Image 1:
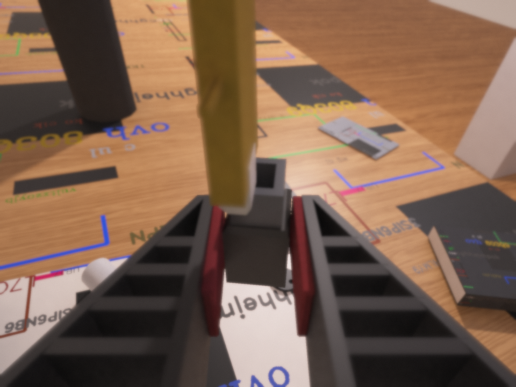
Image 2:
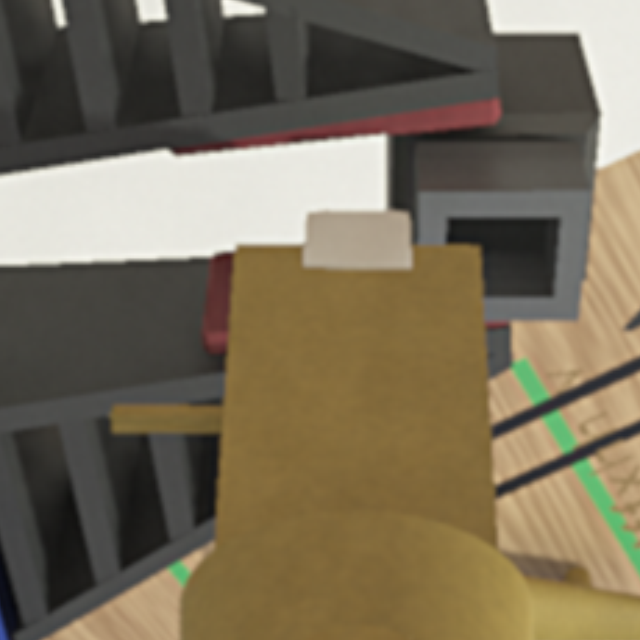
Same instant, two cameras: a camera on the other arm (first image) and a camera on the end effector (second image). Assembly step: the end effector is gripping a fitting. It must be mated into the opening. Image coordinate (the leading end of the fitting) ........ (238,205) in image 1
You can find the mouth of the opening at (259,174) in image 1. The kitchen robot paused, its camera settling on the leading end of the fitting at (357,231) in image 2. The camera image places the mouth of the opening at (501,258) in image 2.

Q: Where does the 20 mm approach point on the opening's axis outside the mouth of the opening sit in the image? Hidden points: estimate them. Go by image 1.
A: (259,60)
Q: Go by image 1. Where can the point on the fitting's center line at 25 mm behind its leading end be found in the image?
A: (228,37)
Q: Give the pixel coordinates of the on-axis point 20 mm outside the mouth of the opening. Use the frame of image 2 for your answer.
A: (526,423)
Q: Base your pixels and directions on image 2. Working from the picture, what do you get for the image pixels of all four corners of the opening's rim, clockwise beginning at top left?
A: (446,217), (560,217), (554,297), (443,297)
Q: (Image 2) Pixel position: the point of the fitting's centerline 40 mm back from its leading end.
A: (356,615)
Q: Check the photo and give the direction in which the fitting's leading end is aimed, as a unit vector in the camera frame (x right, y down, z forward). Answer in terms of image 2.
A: [0.01, -0.64, 0.77]
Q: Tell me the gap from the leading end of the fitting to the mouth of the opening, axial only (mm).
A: 1 mm
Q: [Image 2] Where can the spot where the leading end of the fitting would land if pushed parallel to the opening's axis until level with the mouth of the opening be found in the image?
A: (357,225)
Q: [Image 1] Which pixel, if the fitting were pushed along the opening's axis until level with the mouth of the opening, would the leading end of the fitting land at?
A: (238,209)
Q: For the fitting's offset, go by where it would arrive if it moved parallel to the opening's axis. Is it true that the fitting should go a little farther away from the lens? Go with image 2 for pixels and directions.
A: Yes
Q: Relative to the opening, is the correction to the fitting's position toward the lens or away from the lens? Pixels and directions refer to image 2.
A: Away from the lens
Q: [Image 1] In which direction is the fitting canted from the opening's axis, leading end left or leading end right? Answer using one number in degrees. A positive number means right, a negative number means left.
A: 1
